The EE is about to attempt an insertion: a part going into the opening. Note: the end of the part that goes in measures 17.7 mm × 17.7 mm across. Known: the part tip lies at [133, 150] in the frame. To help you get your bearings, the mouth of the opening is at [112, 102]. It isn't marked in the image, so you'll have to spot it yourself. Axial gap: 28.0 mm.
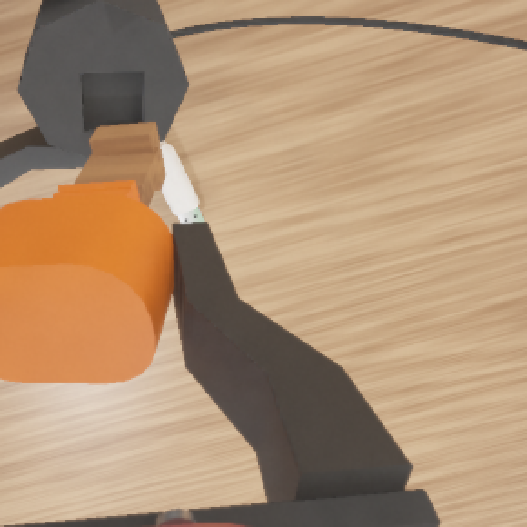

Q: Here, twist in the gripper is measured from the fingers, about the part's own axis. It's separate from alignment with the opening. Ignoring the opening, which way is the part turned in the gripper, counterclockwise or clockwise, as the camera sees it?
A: It's turned counterclockwise in the gripper.
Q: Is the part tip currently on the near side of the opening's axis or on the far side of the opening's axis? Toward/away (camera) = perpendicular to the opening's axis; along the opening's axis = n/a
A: Far side
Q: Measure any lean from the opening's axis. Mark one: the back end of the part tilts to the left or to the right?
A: left
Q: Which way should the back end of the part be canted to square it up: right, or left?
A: It should be canted right.
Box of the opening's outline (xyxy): [80, 71, 143, 131]
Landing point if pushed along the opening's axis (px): [128, 111]
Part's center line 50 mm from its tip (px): [85, 244]
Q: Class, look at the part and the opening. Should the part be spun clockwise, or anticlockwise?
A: clockwise
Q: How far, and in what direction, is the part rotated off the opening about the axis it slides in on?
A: 10.8 degrees counterclockwise
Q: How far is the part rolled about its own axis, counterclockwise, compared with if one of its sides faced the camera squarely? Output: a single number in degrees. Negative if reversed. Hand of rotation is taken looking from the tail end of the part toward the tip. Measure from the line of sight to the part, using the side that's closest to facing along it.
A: 35.6
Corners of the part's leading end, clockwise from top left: [100, 126], [155, 121], [165, 172], [112, 176]
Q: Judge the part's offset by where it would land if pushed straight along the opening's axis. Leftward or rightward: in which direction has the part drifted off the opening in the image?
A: Rightward
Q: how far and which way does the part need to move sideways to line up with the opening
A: 4.8 mm left
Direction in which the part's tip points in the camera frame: [0.19, -0.55, 0.81]
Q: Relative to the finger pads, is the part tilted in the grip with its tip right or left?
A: Right
